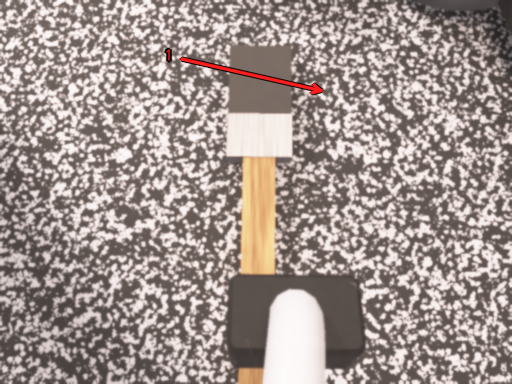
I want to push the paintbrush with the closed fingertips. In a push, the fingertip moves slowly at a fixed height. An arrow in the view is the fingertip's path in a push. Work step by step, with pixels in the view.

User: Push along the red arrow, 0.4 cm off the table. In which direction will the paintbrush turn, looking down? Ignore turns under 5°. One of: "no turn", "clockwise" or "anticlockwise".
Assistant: Center of mass: (258, 178)
Path: (181, 59) to (320, 90)
Looking along the push, its line passes 6.4 cm left of the center of mass.
Pushing on the left turns it clockwise.
Answer: clockwise
